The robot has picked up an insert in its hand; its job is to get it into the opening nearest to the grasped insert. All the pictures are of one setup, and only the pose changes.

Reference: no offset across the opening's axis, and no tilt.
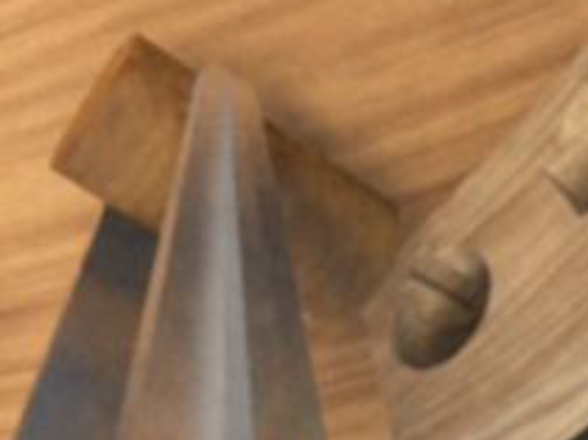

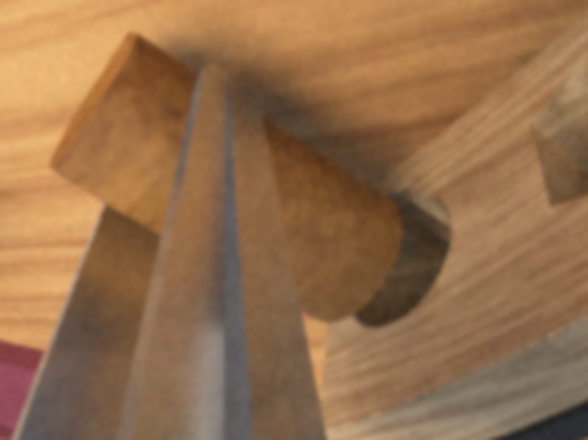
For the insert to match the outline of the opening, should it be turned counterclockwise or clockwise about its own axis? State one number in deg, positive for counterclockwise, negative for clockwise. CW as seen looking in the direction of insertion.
-3
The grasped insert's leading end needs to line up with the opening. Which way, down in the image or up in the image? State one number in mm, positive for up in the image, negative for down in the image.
5
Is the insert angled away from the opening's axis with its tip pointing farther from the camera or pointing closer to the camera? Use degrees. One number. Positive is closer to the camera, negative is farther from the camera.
0
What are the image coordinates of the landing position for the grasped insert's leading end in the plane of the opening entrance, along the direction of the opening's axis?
(378, 273)

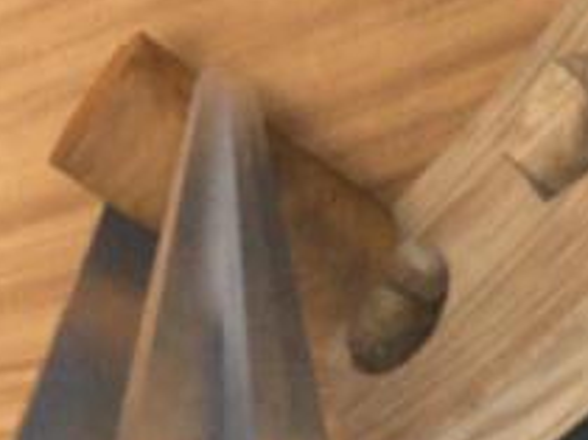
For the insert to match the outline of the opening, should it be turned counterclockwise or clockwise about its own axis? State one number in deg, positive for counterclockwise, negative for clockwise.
2
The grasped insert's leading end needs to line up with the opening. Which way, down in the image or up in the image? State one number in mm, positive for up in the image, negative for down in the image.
-3
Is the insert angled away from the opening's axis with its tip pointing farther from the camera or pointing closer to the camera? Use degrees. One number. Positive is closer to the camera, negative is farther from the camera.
-1
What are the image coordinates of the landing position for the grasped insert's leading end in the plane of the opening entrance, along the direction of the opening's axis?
(384, 285)

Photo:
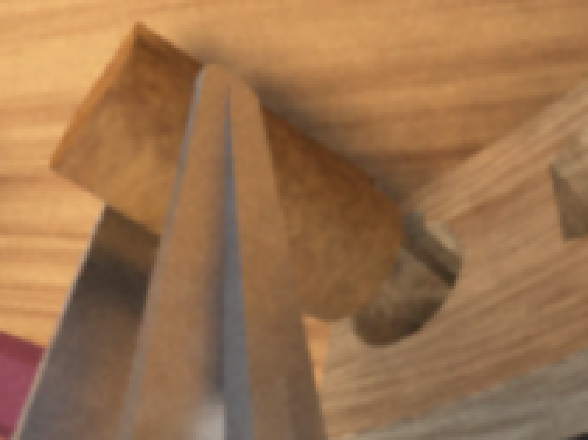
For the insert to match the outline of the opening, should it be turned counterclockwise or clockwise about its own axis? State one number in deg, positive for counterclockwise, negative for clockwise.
8
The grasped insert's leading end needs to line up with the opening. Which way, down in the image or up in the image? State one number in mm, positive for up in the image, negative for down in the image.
3
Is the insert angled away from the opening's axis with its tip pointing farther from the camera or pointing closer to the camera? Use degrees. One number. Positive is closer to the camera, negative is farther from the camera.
-1
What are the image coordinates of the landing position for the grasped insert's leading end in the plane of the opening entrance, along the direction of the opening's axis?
(390, 288)

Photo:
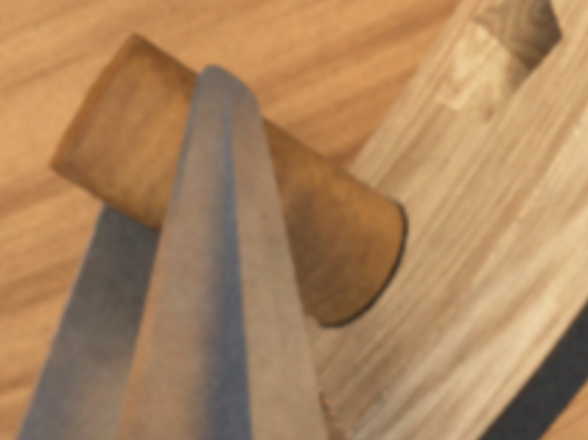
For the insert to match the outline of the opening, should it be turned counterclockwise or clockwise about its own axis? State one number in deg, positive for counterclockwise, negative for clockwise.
0
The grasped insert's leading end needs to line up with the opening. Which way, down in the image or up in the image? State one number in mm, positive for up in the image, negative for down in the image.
0
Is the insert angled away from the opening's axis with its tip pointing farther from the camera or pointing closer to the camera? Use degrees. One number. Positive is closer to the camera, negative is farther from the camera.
0
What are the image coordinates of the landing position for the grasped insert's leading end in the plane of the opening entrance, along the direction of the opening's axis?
(354, 260)

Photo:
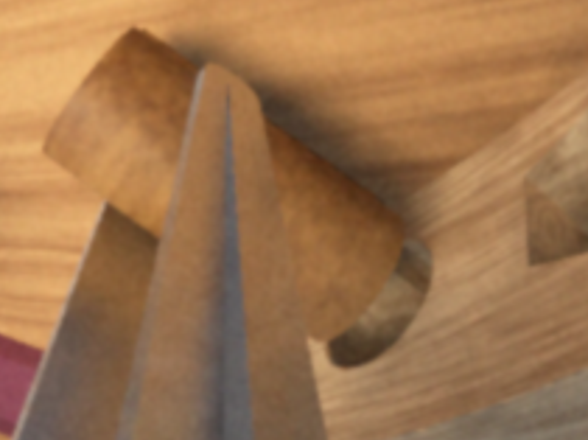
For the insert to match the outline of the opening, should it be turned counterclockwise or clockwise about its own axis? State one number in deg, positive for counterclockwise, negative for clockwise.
1
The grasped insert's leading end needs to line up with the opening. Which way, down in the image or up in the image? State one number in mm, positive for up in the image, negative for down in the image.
-2
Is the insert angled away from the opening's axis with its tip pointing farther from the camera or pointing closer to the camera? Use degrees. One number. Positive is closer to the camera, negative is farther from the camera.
7
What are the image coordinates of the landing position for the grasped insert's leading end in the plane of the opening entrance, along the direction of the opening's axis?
(385, 298)

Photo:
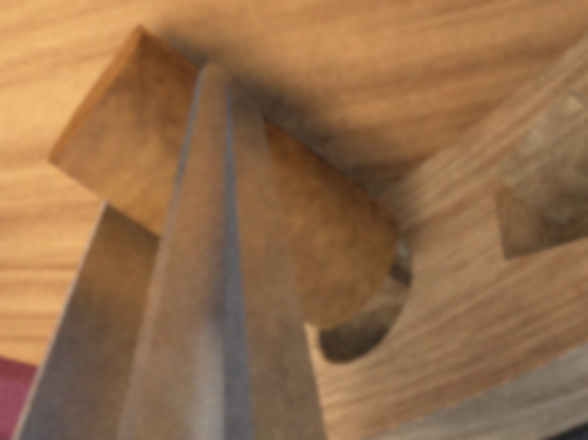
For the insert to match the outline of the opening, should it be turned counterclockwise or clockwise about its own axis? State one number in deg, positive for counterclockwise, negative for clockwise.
3
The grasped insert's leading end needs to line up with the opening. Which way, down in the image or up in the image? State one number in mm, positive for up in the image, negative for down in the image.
-5
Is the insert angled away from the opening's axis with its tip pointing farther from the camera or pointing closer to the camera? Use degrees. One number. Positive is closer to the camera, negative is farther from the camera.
0
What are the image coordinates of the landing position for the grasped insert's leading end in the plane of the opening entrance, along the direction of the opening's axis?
(377, 283)

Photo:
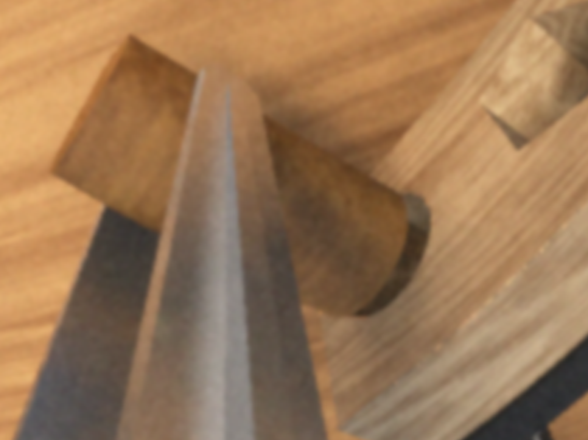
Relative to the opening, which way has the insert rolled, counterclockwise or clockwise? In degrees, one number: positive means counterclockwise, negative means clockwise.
2
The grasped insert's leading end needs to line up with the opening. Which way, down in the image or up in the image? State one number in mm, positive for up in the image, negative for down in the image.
2
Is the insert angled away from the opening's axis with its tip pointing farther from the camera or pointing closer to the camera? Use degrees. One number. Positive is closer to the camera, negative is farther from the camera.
1
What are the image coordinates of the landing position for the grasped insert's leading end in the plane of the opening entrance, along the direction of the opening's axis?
(387, 267)
